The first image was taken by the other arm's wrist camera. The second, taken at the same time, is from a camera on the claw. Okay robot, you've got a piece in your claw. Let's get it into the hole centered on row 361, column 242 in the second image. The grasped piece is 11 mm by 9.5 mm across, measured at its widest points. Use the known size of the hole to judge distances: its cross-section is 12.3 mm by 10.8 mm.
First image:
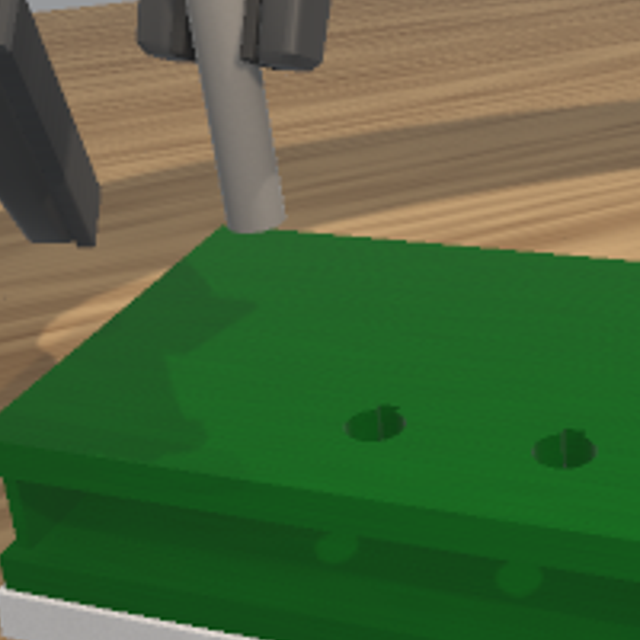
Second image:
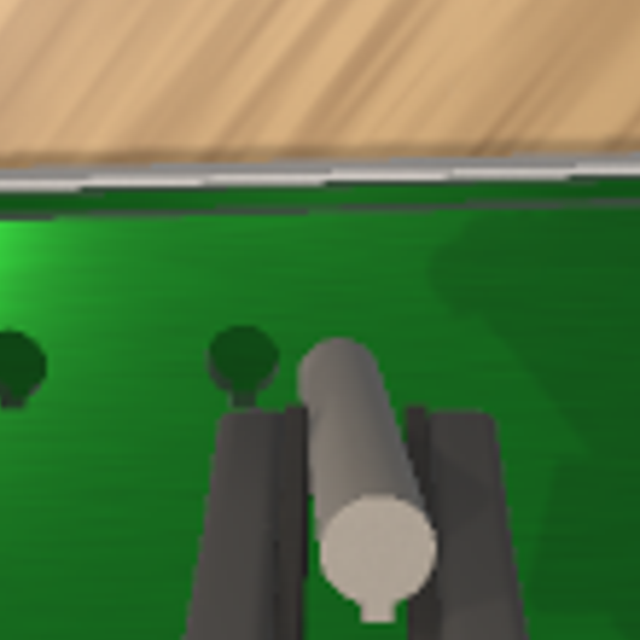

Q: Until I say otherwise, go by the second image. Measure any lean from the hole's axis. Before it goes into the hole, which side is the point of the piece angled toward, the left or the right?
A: It's angled toward the left.

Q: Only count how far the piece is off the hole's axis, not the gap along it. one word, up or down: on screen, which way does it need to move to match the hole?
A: down

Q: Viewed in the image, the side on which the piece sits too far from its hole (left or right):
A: Right
